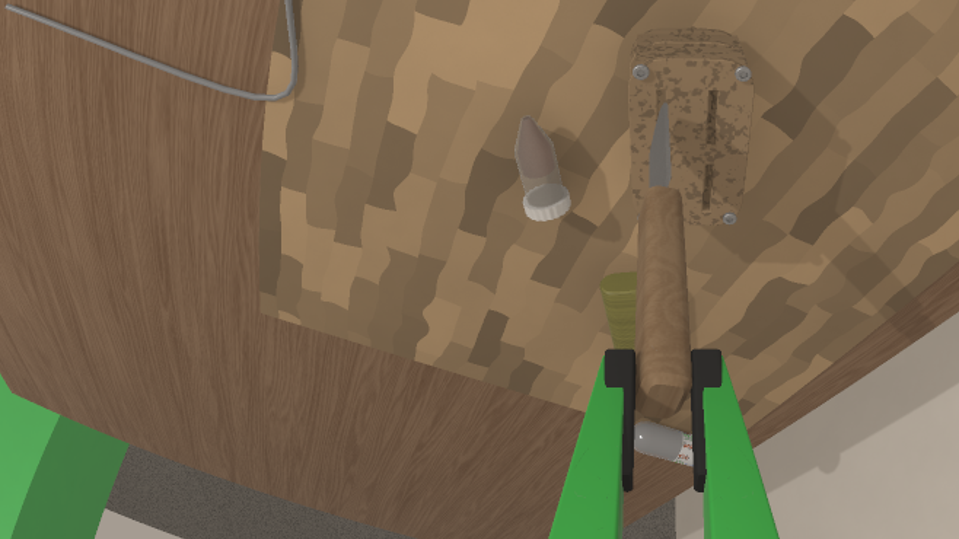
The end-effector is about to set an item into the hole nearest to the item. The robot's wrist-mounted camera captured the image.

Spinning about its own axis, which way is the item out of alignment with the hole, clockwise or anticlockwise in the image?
It's out clockwise.
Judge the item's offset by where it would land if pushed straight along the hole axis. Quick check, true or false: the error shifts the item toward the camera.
True
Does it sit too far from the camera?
No.
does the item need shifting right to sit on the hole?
yes
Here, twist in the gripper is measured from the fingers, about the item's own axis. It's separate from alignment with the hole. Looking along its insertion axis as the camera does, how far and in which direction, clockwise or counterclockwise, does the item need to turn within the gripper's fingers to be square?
It needs to turn 14° counterclockwise in the fingers.
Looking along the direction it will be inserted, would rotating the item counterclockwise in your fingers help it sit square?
Yes
